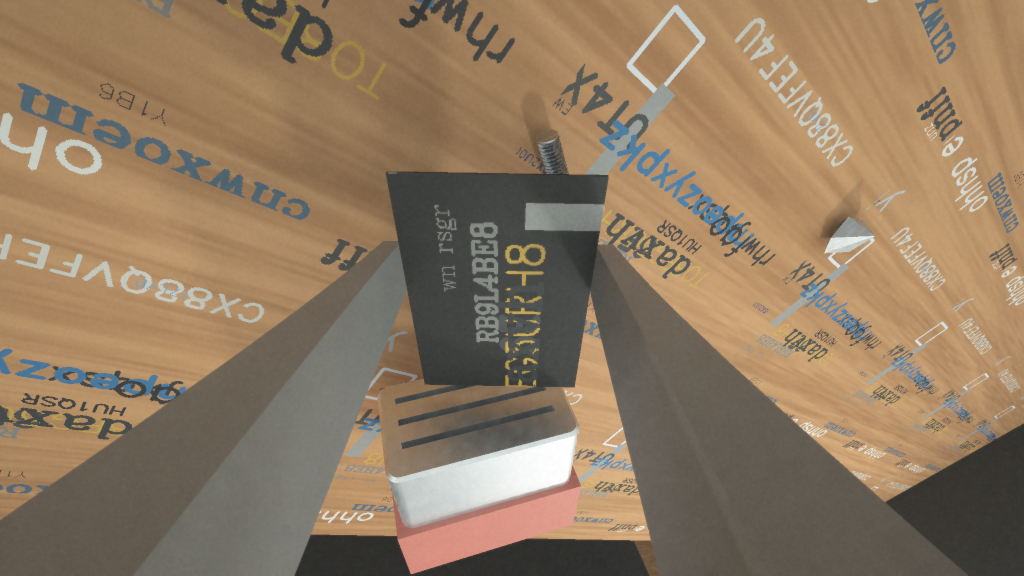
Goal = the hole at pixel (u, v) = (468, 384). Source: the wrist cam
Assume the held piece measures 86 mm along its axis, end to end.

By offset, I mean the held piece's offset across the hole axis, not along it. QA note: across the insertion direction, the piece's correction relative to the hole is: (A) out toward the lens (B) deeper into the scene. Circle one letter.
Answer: B
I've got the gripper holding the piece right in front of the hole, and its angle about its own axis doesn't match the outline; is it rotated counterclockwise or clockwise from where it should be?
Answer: It's rotated 17° clockwise from where it should be.
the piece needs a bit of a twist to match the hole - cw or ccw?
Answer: ccw
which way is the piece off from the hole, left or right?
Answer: right
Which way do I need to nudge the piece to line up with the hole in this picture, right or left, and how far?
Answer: Left, 11 mm
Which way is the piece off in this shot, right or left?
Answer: It's off to the right.
